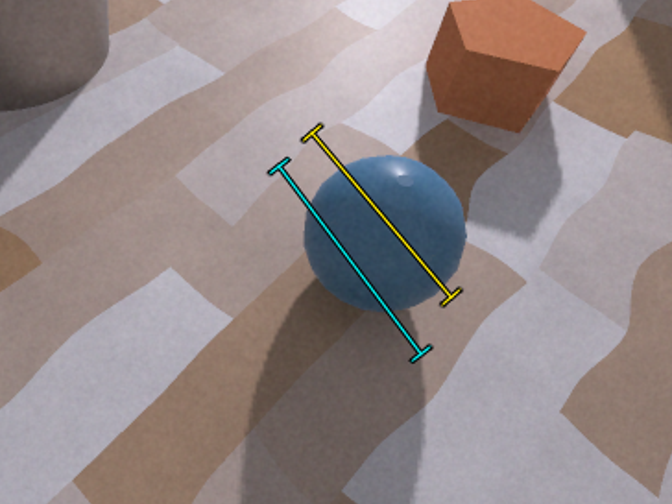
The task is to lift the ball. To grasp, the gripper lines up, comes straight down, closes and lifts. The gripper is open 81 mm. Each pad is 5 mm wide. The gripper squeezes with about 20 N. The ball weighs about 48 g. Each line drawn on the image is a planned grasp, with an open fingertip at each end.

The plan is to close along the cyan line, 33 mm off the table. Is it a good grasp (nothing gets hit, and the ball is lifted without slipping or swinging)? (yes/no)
no
